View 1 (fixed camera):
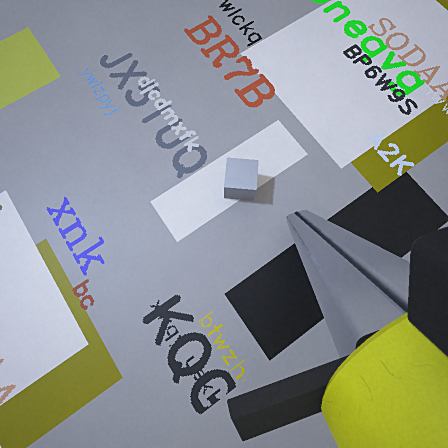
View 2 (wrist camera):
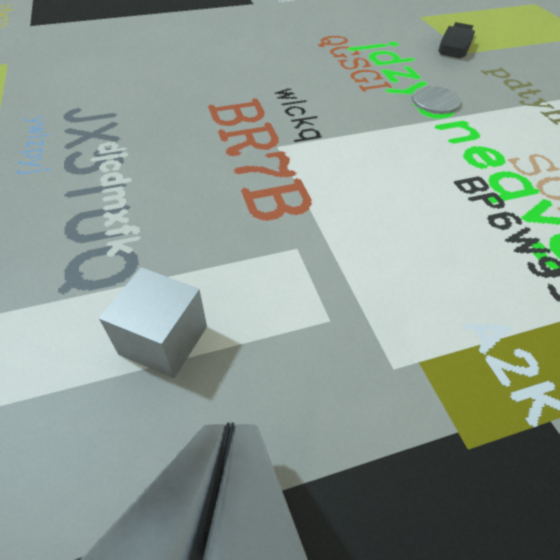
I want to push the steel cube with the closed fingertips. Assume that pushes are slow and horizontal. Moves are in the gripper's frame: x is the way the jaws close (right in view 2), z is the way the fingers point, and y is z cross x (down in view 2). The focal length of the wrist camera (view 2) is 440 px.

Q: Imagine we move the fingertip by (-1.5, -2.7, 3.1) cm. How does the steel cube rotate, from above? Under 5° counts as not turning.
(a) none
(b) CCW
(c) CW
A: b
